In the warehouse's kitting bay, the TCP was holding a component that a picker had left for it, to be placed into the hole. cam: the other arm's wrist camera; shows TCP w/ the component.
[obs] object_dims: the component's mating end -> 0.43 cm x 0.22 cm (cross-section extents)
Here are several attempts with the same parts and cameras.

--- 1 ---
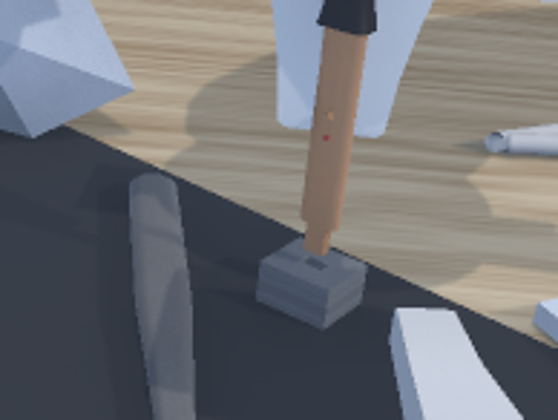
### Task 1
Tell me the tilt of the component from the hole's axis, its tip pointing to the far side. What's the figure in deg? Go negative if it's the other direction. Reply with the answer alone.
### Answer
0

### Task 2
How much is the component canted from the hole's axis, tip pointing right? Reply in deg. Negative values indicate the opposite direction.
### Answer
0

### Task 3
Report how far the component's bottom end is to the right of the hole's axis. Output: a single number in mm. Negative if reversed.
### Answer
0.0

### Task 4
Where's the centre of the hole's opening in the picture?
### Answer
[314, 262]

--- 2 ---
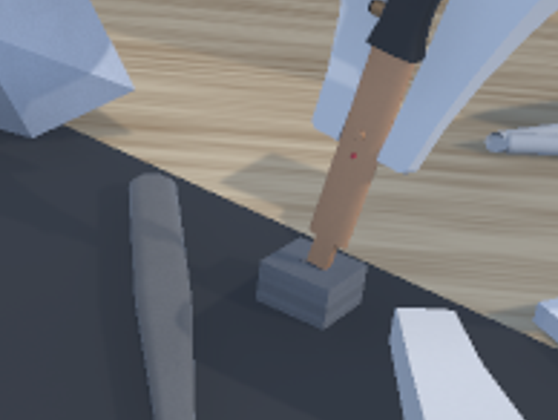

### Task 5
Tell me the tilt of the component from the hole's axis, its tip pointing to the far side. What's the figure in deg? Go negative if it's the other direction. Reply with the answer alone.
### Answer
0

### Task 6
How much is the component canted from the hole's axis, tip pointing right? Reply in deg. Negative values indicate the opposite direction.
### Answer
-10

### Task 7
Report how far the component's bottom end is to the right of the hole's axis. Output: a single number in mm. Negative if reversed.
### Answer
0.9

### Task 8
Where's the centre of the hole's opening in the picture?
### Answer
[314, 262]

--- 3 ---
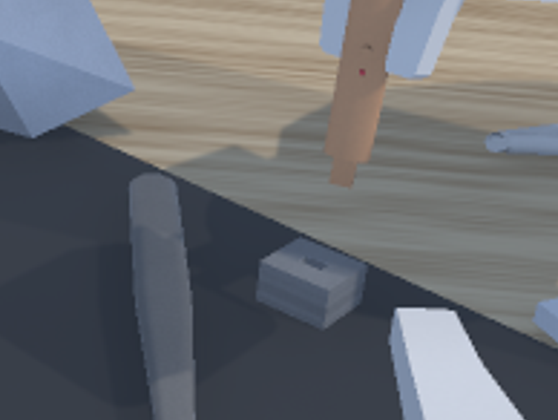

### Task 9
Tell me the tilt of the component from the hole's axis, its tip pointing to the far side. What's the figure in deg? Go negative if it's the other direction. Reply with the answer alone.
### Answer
9

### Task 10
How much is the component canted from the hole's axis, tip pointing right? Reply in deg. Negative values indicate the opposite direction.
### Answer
-2

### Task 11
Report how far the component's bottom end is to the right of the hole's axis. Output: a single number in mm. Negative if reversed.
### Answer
2.9

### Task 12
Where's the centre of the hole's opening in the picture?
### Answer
[314, 262]

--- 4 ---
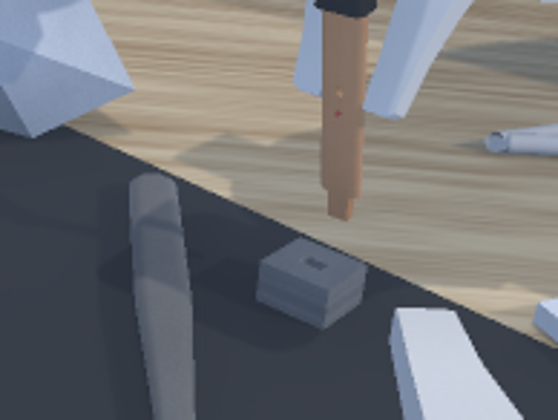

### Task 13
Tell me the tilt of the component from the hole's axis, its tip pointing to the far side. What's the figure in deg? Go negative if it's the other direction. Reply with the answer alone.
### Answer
11

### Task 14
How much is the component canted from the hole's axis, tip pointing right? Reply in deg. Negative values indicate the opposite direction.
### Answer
6

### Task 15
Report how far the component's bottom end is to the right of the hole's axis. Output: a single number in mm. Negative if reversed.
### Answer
3.7

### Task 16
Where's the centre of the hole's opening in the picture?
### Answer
[314, 262]

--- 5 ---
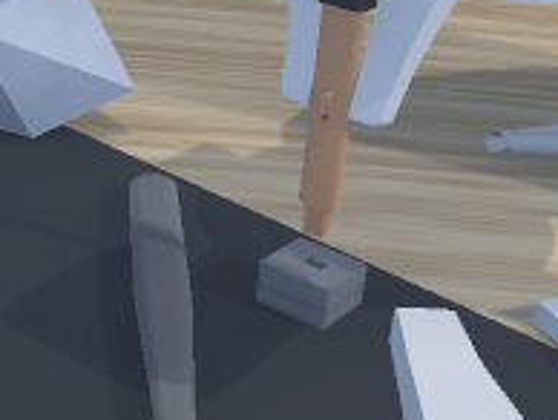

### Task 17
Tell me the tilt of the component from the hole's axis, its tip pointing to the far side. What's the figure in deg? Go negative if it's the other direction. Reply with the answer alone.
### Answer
1

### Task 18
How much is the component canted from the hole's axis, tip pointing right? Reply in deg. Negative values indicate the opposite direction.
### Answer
0

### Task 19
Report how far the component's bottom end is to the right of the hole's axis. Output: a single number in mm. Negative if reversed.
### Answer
-0.7

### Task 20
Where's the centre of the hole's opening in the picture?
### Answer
[314, 262]
